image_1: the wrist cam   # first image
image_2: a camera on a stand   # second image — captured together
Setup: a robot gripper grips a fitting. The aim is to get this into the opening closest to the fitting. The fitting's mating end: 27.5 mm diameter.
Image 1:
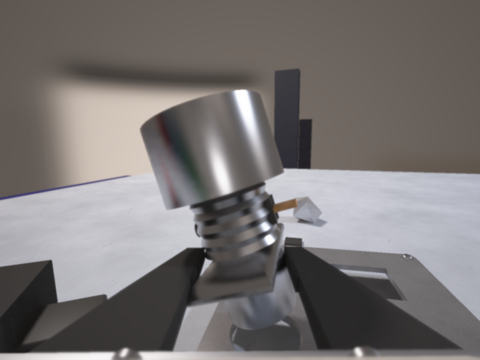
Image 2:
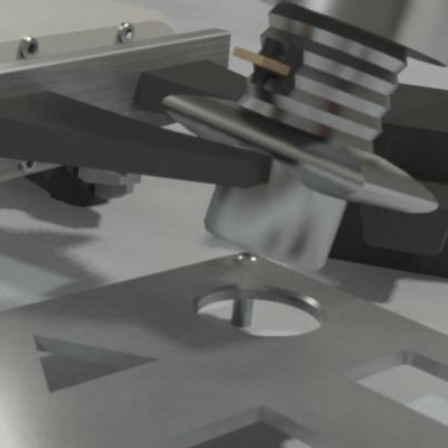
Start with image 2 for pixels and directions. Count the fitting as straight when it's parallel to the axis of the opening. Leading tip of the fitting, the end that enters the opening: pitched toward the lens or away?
Toward the lens

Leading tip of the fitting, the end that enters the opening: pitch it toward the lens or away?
Away

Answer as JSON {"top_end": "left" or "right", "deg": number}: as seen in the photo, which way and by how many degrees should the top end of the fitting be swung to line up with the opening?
{"top_end": "left", "deg": 14}

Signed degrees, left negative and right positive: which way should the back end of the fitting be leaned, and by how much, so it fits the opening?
-14°

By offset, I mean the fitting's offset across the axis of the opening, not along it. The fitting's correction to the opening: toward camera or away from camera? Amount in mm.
Toward camera, 2 mm.

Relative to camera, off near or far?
Far

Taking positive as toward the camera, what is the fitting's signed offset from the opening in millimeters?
-2 mm

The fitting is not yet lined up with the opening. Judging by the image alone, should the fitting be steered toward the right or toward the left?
Toward the right

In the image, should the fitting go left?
No
